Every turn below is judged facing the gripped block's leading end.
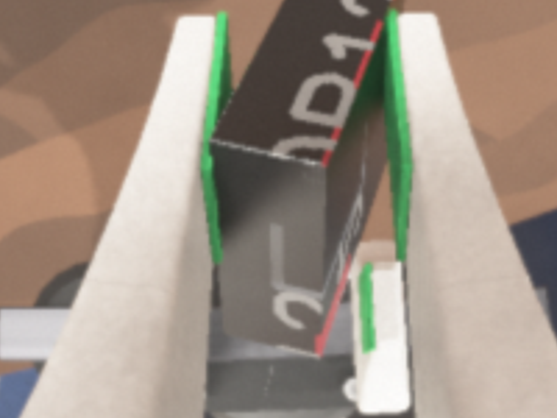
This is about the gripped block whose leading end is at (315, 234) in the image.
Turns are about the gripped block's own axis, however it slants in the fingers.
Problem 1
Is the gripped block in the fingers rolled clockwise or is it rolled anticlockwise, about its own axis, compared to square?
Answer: Anticlockwise

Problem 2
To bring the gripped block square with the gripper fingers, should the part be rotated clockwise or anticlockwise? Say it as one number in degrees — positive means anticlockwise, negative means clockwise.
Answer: -16
